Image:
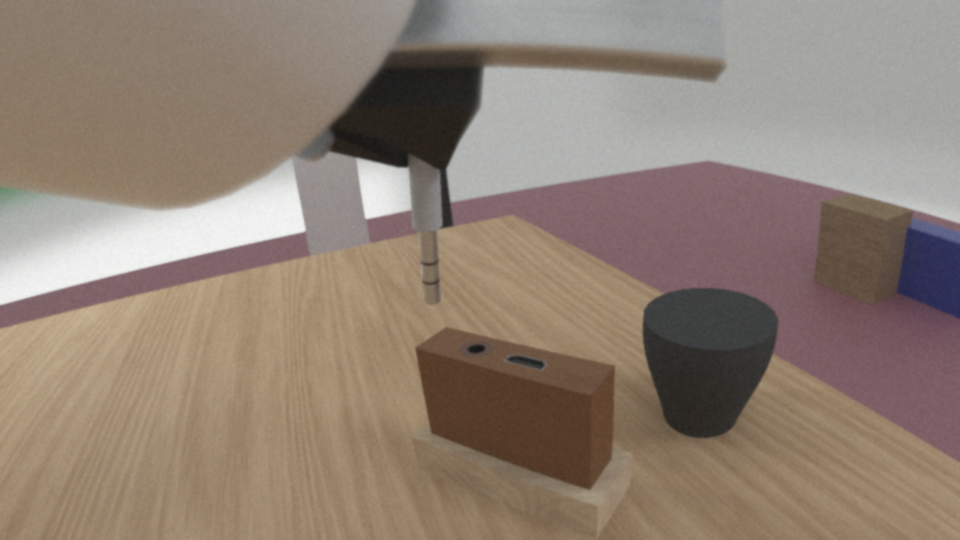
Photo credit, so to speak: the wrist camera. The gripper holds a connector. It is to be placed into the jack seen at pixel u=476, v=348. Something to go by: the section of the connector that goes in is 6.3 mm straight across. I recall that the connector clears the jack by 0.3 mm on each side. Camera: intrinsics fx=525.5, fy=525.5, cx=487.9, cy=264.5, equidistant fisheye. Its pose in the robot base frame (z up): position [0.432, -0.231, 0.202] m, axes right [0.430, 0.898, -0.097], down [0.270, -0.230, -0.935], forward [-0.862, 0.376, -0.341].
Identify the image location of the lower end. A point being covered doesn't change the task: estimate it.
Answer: (432, 301)
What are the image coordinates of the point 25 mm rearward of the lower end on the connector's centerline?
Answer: (428, 238)
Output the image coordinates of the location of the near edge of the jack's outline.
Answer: (477, 353)
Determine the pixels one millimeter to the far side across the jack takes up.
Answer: 1.3
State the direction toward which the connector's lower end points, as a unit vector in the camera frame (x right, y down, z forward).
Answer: [0.01, 0.87, 0.49]
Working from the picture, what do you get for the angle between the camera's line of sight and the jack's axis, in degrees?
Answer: 61
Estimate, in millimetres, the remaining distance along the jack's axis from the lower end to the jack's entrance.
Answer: 21.0 mm
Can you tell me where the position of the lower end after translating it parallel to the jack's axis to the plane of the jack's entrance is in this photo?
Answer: (440, 352)
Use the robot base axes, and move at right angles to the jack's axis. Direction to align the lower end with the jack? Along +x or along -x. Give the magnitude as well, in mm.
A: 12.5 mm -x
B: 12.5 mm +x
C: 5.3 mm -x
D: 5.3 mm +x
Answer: D
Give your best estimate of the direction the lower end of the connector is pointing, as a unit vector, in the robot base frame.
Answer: [-0.18, -0.01, -0.98]
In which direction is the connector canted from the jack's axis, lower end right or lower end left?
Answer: Left
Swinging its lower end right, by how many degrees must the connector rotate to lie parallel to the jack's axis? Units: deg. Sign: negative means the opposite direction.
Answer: 4
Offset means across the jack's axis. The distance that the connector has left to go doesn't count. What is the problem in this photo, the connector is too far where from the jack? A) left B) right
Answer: A
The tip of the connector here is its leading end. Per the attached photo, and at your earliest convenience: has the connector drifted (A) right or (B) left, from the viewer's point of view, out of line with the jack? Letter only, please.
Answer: B
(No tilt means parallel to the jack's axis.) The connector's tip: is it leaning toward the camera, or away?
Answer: away
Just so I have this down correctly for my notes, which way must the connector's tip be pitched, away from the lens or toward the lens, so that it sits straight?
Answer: Toward
